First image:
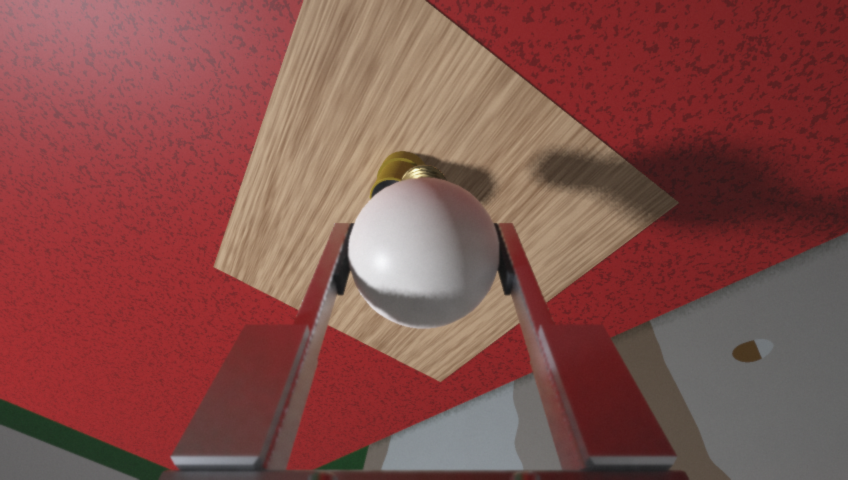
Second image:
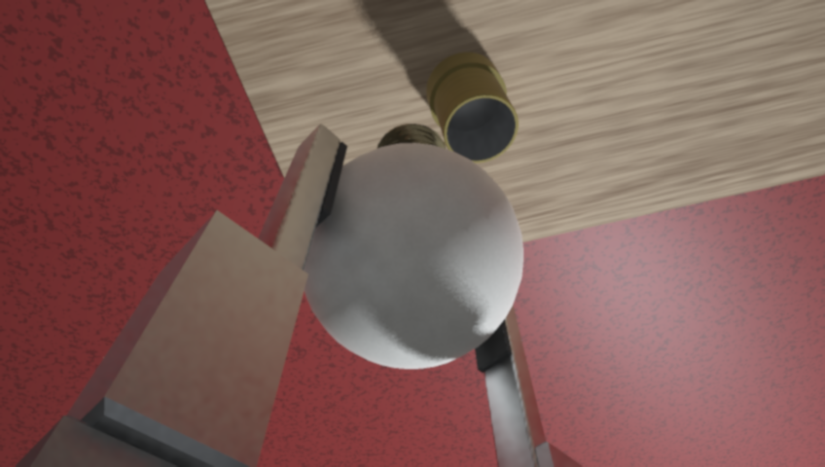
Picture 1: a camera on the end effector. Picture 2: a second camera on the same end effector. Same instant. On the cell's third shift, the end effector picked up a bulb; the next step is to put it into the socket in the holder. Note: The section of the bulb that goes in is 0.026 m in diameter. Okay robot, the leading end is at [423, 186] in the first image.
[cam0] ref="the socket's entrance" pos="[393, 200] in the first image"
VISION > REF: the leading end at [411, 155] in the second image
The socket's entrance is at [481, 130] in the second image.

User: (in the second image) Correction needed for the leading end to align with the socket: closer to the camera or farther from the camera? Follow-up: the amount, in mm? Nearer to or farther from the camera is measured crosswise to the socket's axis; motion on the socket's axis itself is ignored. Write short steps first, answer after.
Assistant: The second image: leading end at [411, 155], socket at [481, 130]
The first image: leading end at [423, 186], socket at [393, 200]
Let g be the gap along the axis, d the offset away from the second image's camera, and s the offset to the right in the second image
s ≈ -27.6 mm
In the second image it looks -2.4 mm out along the axis: 0.51 g + 0.85 d + 0.11 s = -2.4
In the first image it looks 12.1 mm across the axis (right is positive): -1.0 d - 0.06 s = 12.1
Solving: g = 18.7 mm, d = -10.4 mm
Answer: Farther, 10.4 mm

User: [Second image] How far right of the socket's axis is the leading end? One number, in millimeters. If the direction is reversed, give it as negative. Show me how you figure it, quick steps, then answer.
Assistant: Leading end at [411, 155], socket at [481, 130]
Gap along the axis ≈ 18.8 mm
Pushed straight in, it lands at [406, 130]
Its miss has a component of 71.2 px left
Scale that way ≈ 2.58 px/mm
Offset = 71.2 / 2.58 = 27.6 mm
Answer: -27.6

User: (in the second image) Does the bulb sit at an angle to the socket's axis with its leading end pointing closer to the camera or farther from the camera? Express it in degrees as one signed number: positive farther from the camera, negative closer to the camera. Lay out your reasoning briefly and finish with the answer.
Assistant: Leading end at [411, 155]
50 mm back along its center line: [411, 234]
If it were straight, that would be at [428, 245]
The difference has a component of 15.4 px closer to the camera
At about 2.75 px/mm, that's 15.4 / 2.75 = 5.6 mm
Its rear end leans asin(5.6 / 50) = 6° that way, so its leading end points farther from the camera
Answer: 6

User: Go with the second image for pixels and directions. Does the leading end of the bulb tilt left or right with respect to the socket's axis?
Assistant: Right
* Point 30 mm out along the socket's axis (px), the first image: [381, 225]
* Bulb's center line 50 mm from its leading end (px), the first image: [423, 238]
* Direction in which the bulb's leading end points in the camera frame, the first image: [0.00, -0.56, 0.83]
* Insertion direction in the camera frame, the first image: [0.13, -0.57, 0.81]
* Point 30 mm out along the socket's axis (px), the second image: [498, 171]
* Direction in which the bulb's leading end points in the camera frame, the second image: [0.00, -0.56, 0.83]
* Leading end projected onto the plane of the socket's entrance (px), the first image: [428, 172]
